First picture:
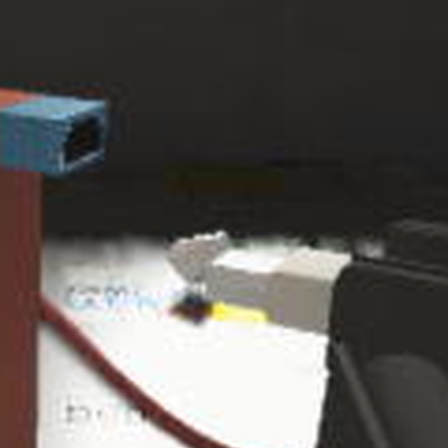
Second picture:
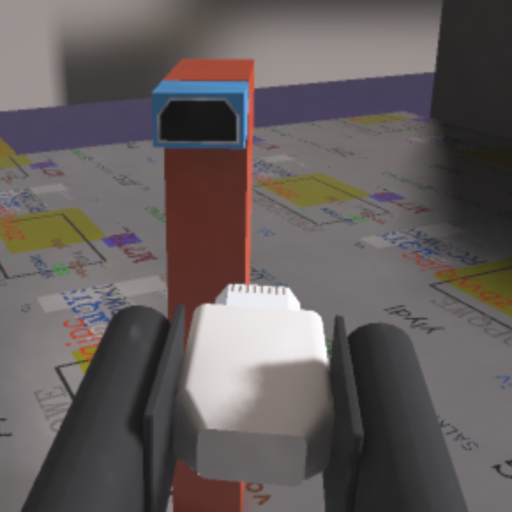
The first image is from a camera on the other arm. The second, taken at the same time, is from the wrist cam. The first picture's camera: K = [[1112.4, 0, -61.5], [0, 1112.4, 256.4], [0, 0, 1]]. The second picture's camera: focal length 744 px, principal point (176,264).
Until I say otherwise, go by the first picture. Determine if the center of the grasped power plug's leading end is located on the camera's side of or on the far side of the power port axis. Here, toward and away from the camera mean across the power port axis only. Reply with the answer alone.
far side
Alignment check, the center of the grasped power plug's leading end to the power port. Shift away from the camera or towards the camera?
towards
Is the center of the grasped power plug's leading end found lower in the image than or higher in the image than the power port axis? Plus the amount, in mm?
lower, 23.6 mm
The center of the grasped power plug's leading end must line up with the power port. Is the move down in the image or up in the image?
up
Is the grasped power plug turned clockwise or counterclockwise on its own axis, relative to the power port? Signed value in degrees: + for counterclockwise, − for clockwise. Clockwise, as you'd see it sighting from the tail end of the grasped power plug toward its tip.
-1.9
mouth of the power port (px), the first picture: (83,138)
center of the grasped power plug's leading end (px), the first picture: (219,273)
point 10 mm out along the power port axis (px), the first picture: (125,144)
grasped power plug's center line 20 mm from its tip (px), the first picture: (310,290)
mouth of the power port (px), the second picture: (197,120)
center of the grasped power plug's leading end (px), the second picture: (257,304)
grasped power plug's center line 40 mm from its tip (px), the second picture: (252,419)
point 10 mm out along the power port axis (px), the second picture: (192,131)
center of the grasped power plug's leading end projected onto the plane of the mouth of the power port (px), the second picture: (260,253)
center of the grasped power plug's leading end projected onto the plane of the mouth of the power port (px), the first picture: (110,251)
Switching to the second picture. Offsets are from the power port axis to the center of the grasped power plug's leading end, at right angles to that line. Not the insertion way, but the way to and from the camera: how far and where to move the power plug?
26.2 mm closer to the camera
